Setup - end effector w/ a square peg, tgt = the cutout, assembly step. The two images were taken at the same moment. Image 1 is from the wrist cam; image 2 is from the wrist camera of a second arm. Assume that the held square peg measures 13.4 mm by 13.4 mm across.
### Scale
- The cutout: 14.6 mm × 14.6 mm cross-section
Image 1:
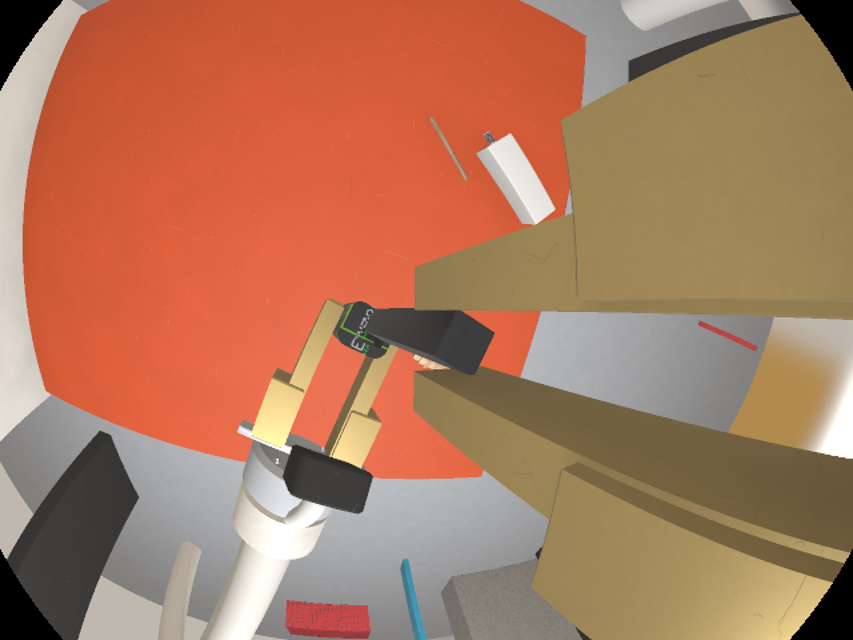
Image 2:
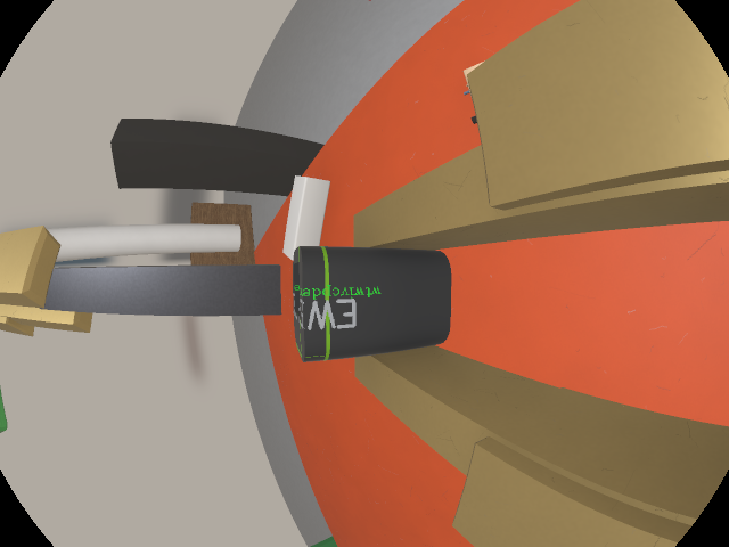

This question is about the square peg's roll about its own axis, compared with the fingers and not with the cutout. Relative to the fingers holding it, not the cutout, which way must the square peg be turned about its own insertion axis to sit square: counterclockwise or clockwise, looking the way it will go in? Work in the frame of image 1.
Counterclockwise
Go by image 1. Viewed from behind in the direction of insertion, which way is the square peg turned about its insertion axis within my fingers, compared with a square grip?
Clockwise
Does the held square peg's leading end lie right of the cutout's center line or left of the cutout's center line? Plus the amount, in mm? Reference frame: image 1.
2.0 mm right
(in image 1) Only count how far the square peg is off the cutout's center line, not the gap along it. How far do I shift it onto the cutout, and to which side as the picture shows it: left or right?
2.0 mm to the left
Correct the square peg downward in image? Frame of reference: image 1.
Yes
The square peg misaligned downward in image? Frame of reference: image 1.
No
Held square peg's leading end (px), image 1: [380, 325]
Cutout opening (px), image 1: [374, 331]
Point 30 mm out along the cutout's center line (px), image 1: [388, 336]
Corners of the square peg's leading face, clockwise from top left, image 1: [375, 308], [396, 320], [384, 341], [363, 330]
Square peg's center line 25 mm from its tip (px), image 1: [392, 328]
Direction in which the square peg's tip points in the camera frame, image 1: [-0.38, -0.04, 0.92]
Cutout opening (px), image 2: [296, 288]
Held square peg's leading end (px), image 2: [280, 287]
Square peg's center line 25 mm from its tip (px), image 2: [198, 288]
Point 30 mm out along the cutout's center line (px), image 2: [193, 289]
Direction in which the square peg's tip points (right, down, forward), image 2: [0.93, -0.01, 0.36]
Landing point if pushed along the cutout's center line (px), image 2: [295, 287]
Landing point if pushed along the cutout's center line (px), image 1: [378, 324]
